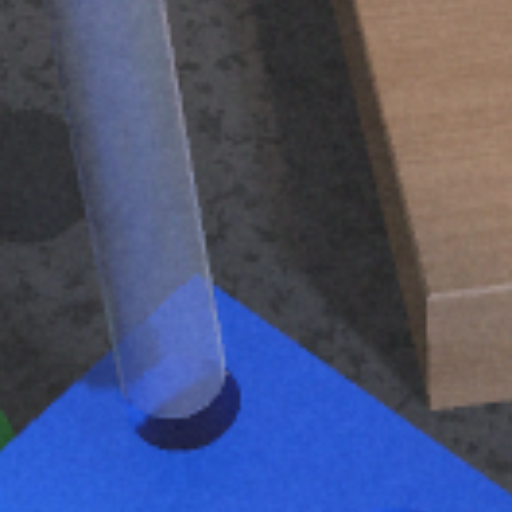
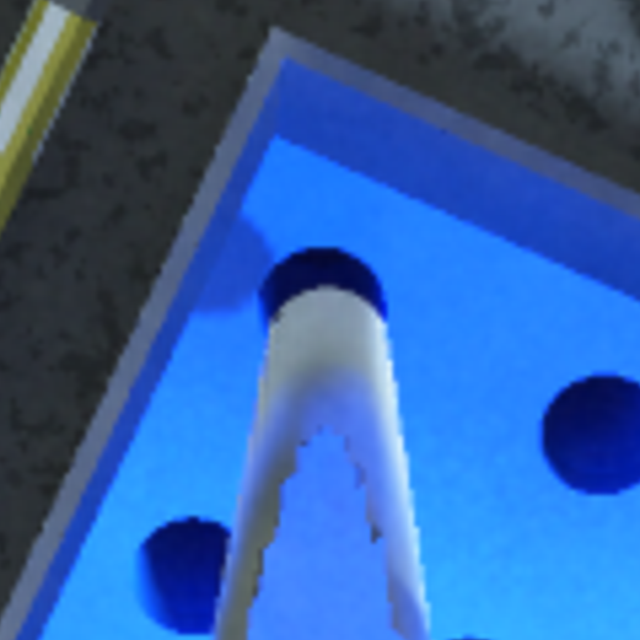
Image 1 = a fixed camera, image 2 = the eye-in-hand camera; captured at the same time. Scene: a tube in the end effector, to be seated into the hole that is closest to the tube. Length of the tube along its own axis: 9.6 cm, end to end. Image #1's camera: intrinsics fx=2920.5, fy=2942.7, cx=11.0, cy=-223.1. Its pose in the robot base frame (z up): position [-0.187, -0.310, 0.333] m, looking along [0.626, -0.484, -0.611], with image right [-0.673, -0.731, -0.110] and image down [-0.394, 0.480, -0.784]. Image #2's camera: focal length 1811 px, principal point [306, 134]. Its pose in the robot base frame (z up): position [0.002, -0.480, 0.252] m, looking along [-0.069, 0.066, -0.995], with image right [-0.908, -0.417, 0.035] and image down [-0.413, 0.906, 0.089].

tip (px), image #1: [173, 380]
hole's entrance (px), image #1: [183, 402]
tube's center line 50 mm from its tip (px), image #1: [112, 52]
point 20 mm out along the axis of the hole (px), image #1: [157, 294]
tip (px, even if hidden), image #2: [327, 347]
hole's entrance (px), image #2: [321, 309]
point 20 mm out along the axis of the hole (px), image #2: [322, 369]
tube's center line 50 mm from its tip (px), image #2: [324, 495]
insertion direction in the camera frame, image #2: [0.01, -0.18, 0.98]
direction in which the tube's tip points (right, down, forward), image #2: [0.02, -0.09, 1.00]
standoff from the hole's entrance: 7 mm
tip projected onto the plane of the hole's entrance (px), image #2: [327, 327]
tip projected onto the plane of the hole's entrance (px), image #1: [182, 417]

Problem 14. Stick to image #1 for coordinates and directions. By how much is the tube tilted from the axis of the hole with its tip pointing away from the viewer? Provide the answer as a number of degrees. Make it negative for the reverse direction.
-5

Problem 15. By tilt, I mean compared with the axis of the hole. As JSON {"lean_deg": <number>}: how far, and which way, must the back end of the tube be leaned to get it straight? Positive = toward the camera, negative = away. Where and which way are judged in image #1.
{"lean_deg": 5}

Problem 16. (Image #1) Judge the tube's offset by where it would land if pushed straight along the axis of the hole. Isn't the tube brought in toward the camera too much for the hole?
Yes
